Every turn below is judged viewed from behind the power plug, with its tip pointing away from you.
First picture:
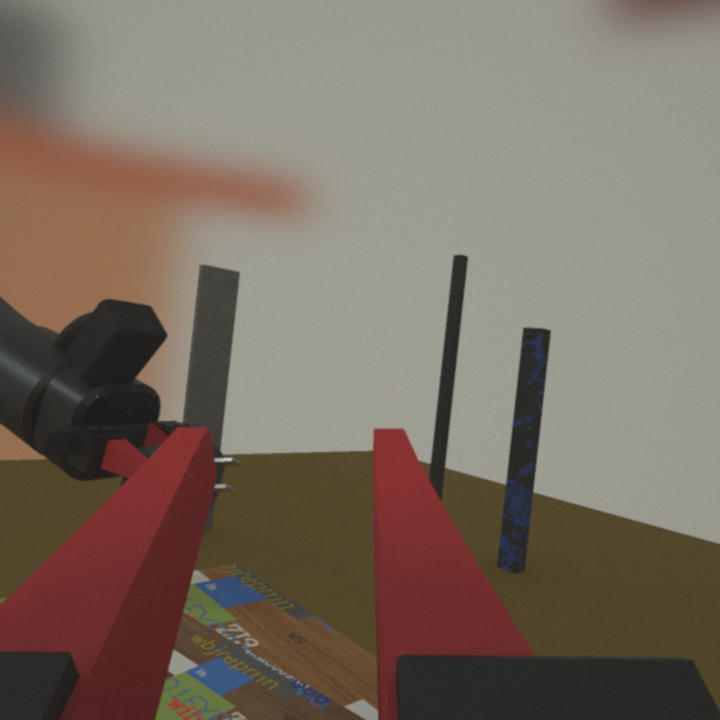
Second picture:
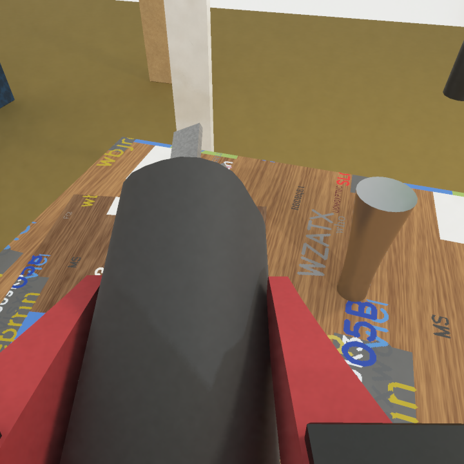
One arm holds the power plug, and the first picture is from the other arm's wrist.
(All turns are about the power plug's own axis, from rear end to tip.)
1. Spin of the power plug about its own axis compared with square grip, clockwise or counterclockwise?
counterclockwise
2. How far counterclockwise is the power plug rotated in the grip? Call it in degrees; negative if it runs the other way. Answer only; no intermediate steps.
+24
